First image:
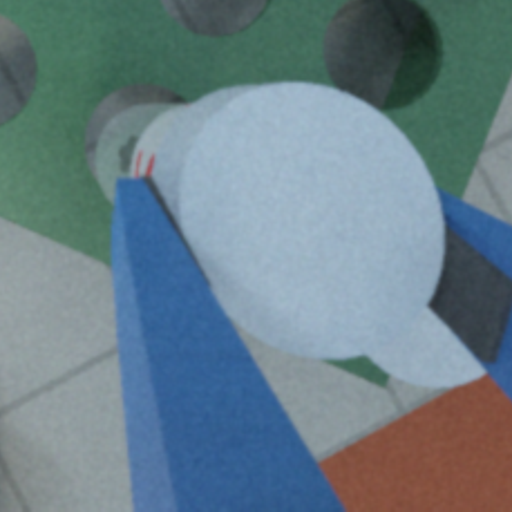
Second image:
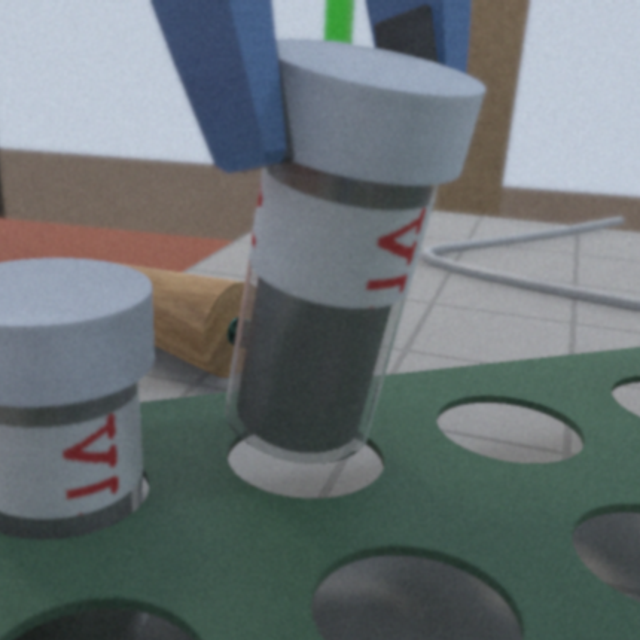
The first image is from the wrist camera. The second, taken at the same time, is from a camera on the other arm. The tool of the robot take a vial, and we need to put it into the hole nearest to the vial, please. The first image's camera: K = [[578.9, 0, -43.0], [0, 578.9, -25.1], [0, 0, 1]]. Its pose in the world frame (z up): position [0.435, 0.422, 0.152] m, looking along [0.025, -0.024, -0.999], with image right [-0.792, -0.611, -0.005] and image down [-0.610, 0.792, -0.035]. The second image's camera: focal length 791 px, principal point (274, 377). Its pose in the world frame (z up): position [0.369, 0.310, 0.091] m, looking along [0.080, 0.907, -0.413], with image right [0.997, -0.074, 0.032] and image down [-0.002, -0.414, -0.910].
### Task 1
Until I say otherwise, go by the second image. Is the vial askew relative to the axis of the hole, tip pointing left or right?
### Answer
Left
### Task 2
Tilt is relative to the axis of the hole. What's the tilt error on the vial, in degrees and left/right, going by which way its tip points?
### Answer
8.0° left
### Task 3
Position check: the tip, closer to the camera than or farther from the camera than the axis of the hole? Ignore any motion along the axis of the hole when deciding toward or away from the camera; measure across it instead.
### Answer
Farther
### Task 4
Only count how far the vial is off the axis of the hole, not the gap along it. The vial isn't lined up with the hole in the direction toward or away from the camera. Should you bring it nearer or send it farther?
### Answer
Nearer
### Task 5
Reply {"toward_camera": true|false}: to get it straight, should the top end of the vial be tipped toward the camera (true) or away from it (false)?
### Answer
{"toward_camera": false}
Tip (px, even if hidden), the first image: (152, 162)
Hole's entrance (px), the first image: (144, 143)
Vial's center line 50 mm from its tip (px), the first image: (278, 203)
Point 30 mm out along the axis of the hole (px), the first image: (202, 190)
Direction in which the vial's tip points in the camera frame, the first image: [0.02, 0.22, 0.98]
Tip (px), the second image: (295, 422)
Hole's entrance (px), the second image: (305, 454)
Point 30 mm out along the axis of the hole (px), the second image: (315, 281)
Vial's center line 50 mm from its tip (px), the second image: (362, 119)
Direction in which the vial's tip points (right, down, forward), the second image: [-0.16, 0.84, 0.52]
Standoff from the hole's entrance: 5 mm
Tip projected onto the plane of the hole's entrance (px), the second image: (294, 448)
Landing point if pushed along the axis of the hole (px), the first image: (145, 156)
